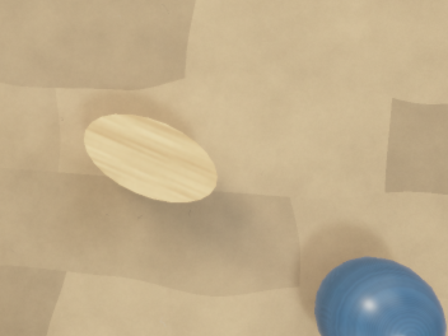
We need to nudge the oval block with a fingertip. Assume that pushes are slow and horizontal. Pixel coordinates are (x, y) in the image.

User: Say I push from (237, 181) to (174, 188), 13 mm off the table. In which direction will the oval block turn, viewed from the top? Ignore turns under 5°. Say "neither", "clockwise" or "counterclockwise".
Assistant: clockwise
